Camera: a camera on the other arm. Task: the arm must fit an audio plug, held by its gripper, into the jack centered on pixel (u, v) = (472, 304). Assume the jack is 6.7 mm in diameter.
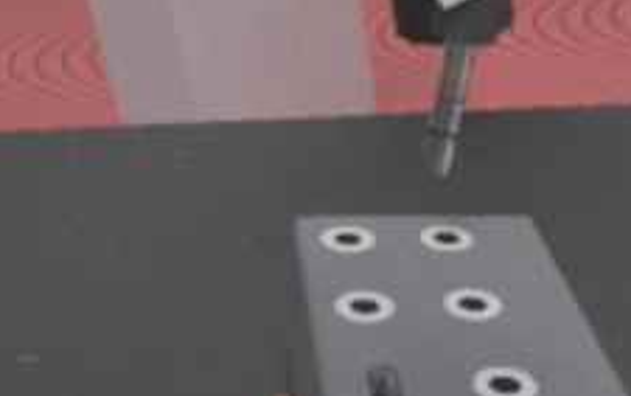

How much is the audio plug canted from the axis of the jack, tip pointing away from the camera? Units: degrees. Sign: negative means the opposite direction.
0

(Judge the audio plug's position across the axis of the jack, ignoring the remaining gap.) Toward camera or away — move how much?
4.3 mm toward the camera.

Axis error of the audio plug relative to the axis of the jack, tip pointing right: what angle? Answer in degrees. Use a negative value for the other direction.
-6

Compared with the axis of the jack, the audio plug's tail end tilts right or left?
right
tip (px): (434, 171)
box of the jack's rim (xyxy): [457, 296, 487, 312]
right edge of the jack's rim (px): (487, 305)
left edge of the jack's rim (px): (457, 302)
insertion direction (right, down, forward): [-0.09, 0.87, 0.49]
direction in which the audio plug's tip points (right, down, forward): [-0.21, 0.85, 0.48]
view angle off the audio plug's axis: 67°

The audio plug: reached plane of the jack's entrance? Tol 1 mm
no
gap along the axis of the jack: 28.6 mm
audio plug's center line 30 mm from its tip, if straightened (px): (446, 32)
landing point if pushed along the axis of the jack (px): (424, 289)
